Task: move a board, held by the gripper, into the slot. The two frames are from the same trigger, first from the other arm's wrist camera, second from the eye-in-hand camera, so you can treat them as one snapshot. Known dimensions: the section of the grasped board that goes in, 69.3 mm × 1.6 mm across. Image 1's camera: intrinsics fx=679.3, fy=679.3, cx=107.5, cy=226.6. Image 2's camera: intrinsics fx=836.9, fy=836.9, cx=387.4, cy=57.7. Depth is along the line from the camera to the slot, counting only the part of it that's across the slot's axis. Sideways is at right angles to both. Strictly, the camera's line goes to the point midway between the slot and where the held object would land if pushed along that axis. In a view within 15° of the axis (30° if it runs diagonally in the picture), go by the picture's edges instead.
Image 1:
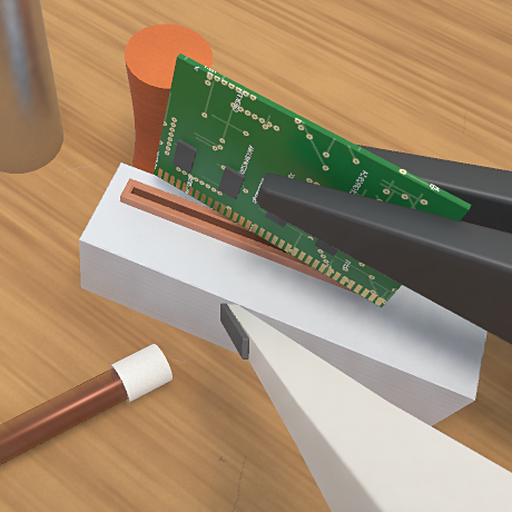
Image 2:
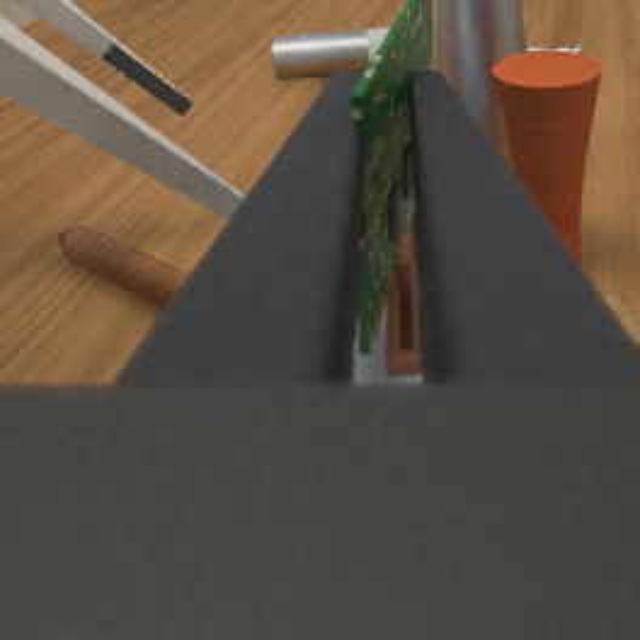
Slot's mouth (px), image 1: (251, 234)
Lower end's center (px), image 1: (262, 235)
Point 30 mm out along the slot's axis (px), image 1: (277, 170)
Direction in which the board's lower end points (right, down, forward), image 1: [-0.07, 0.55, 0.83]
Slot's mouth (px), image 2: (402, 231)
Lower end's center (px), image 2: (403, 234)
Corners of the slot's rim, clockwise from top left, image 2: (395, 155), (404, 154), (412, 344), (398, 345)
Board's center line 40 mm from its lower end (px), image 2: (401, 38)
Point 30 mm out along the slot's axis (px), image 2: (389, 88)
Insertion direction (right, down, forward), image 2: [0.08, 0.94, 0.33]
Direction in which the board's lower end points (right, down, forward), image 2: [0.02, 0.94, 0.35]
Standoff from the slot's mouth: 1.0 mm
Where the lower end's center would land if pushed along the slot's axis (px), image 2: (403, 239)
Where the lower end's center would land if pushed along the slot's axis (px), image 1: (261, 237)
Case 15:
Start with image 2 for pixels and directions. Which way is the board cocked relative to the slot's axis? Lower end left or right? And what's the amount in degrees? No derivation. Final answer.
Left, 4 deg
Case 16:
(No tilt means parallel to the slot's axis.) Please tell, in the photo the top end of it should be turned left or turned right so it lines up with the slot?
left
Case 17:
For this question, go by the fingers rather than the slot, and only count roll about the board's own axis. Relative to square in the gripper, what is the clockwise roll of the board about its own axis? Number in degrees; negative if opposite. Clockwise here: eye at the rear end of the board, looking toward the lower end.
11
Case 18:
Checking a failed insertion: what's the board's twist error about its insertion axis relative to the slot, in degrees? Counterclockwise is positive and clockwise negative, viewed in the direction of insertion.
-11°
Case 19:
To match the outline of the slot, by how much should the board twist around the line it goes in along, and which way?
Anticlockwise, 11°.
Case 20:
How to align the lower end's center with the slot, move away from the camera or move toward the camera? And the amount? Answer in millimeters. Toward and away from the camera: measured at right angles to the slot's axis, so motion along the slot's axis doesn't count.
Away, 3.0 mm
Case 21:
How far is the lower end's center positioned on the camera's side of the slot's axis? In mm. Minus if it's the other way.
3.0
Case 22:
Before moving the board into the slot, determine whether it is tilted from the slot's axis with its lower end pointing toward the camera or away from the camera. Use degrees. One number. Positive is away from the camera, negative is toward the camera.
2
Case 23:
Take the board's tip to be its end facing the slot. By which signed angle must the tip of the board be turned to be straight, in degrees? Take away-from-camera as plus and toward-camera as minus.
-2°
